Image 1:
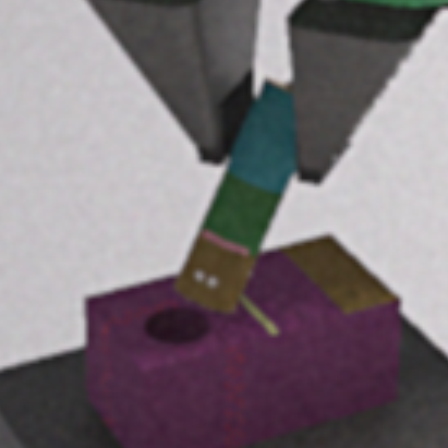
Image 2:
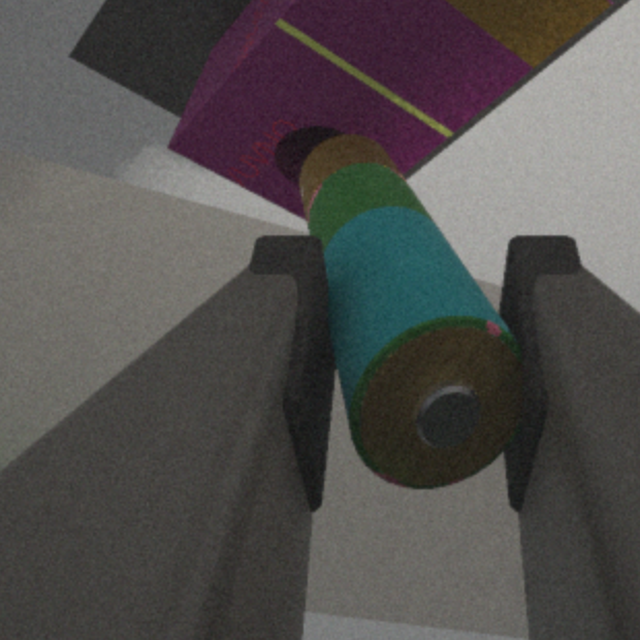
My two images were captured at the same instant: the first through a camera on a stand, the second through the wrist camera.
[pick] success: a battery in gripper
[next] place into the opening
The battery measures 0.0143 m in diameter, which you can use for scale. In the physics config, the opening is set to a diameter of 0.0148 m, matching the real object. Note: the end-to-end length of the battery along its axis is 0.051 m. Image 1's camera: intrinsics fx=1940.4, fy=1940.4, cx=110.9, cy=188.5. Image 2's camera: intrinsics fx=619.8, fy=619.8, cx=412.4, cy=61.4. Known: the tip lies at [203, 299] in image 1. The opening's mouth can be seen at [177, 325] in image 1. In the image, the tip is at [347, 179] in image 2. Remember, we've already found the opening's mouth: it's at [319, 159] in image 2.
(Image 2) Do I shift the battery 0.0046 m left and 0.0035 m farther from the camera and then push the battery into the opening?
Not yet. Swing the battery's tail end 10° left and 29° farther from the camera, pivoting on its tip. Then make that move, and slide it straight in.
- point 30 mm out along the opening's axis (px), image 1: [174, 207]
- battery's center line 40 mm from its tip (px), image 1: [276, 132]
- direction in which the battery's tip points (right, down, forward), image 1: [-0.39, 0.91, 0.18]
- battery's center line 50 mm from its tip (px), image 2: [445, 407]
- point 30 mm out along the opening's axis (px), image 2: [290, 334]
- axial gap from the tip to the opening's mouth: 0.0066 m
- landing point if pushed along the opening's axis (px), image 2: [350, 148]
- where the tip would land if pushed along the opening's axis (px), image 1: [203, 324]
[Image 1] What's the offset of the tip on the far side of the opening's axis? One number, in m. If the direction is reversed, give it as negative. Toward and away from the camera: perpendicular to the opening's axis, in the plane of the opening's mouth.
0.0003
